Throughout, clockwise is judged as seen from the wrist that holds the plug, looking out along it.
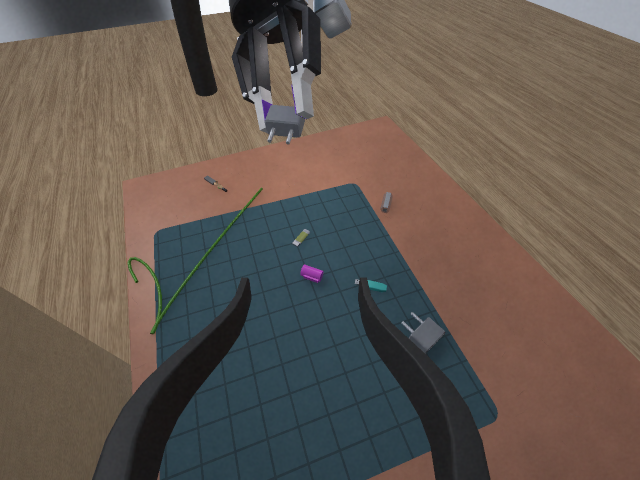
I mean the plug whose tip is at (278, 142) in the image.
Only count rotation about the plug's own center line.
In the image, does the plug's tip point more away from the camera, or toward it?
toward

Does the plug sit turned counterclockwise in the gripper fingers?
yes

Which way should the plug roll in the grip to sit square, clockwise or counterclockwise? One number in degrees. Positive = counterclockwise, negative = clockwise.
-30
